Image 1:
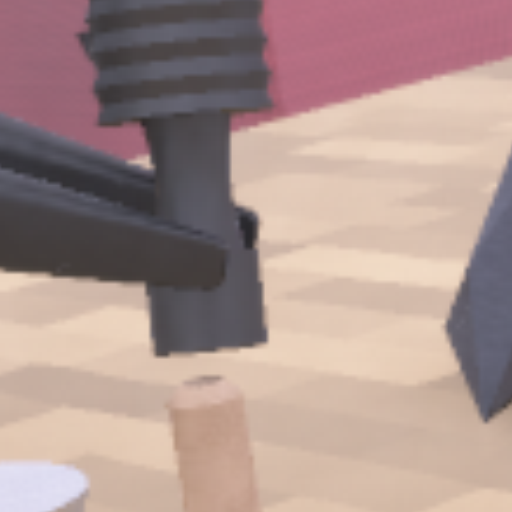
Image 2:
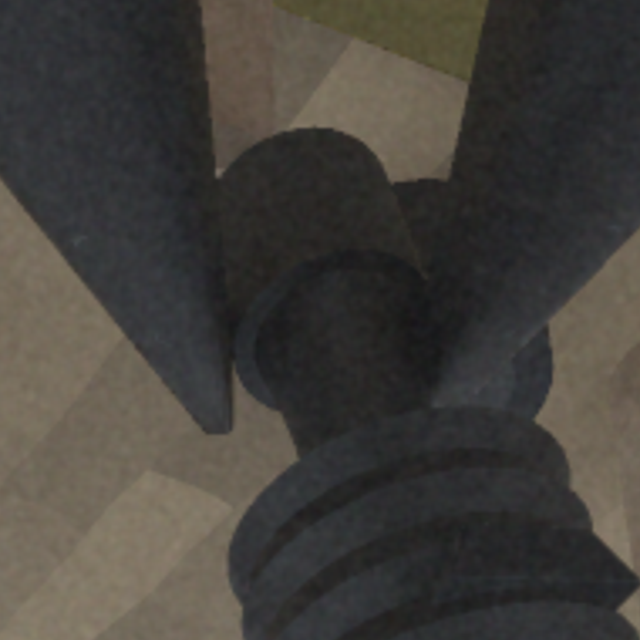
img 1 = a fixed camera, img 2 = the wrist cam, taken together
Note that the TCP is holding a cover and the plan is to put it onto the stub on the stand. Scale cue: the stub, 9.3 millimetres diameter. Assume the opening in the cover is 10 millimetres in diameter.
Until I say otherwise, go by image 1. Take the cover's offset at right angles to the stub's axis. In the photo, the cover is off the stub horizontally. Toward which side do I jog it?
The left side
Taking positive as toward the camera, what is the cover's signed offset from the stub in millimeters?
-5.7 mm
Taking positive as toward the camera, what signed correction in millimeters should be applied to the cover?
+5.7 mm
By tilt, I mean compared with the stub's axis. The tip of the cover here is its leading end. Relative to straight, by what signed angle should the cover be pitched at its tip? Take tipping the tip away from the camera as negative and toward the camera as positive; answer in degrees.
-11°
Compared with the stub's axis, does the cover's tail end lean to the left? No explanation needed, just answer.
No
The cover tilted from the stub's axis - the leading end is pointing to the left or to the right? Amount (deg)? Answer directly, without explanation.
Left, 3°
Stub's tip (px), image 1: [202, 381]
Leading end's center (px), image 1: [210, 350]
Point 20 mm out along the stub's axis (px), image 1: [176, 221]
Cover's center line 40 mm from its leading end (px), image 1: [176, 27]
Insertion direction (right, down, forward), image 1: [0.13, 0.96, 0.24]
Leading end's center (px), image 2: [295, 219]
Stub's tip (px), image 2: [214, 200]
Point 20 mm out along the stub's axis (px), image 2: [212, 413]
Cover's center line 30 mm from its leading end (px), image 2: [402, 551]
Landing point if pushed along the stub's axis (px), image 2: [294, 196]
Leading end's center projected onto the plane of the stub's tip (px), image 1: [213, 368]
